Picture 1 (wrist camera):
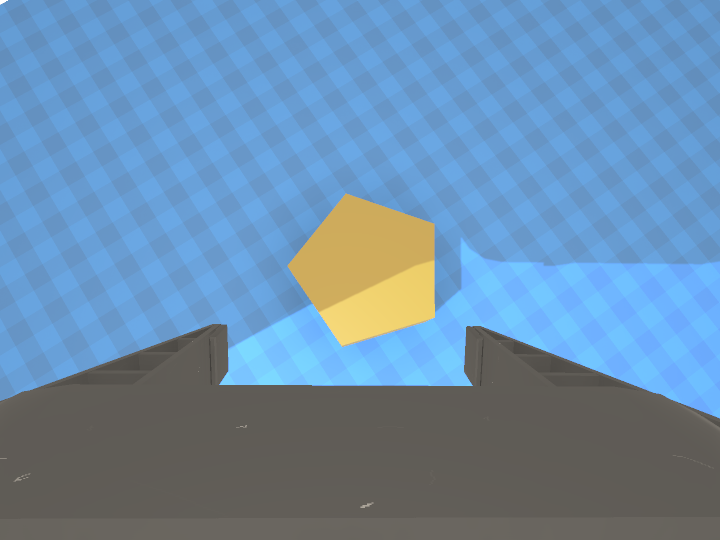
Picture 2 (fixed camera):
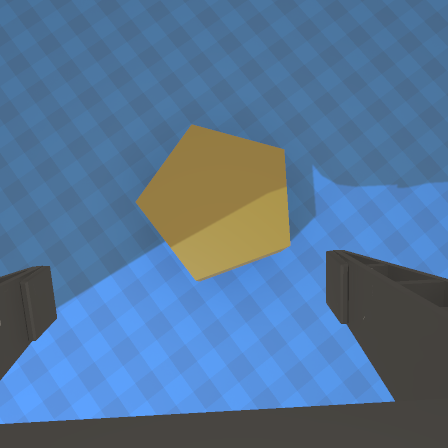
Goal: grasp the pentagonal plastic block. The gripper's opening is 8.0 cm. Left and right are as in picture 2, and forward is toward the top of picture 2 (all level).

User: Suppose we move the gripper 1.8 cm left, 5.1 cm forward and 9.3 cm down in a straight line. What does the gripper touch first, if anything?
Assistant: The pentagonal plastic block
